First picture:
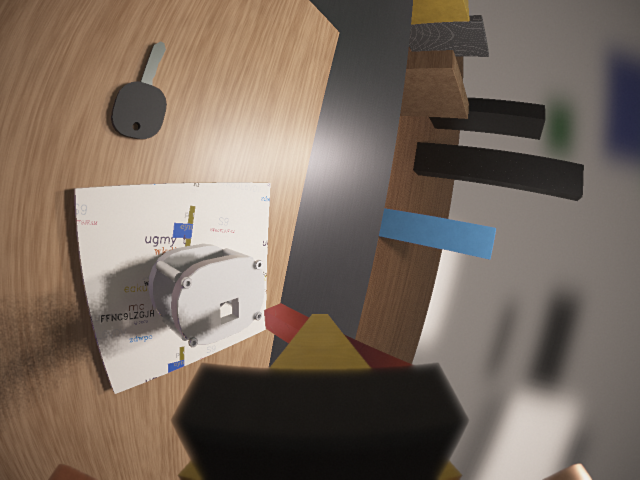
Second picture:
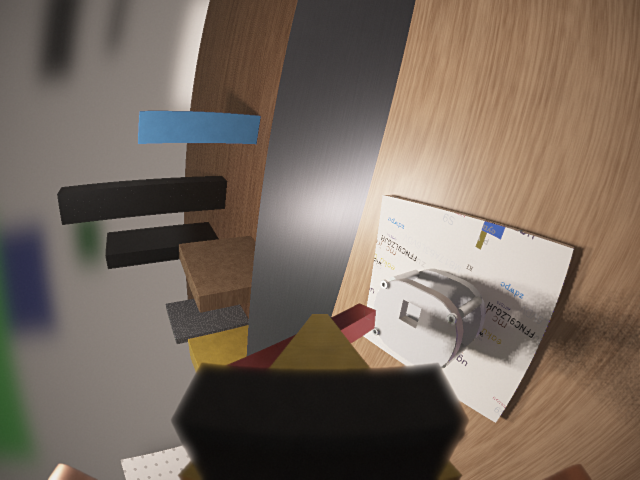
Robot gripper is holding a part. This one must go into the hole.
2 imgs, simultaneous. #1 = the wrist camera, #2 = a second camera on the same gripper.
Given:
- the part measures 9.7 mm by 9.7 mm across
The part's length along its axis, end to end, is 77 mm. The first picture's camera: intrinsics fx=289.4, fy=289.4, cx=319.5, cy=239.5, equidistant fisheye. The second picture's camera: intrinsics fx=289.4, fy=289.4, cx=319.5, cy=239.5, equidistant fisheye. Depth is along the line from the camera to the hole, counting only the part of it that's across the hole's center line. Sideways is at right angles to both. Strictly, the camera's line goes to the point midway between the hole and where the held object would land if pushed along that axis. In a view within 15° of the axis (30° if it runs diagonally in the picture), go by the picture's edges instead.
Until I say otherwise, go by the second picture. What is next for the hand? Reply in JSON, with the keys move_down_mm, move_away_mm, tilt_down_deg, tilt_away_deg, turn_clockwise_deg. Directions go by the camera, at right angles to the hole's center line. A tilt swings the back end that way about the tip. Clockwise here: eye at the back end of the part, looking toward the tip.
{"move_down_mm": 7.2, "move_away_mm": -8.5, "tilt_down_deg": -7, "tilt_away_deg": 4, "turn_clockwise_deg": 4}
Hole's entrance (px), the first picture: [229, 310]
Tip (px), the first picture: [273, 315]
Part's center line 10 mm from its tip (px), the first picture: [287, 324]
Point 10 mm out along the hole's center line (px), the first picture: [243, 318]
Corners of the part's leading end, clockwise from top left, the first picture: [263, 310], [280, 303], [281, 321], [265, 328]
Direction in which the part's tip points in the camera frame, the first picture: [-0.72, -0.18, 0.67]
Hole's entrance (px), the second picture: [409, 314]
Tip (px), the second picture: [366, 315]
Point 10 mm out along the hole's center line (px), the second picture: [396, 320]
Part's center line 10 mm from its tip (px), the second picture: [352, 324]
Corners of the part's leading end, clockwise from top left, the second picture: [359, 303], [376, 310], [374, 328], [358, 321]
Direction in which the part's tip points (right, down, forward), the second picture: [0.72, -0.18, 0.67]
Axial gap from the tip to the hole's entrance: 18 mm
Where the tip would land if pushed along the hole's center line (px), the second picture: [392, 305]
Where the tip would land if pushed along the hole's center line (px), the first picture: [247, 303]
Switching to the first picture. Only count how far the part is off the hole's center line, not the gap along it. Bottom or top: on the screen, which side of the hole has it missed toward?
top
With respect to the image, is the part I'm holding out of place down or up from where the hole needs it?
up
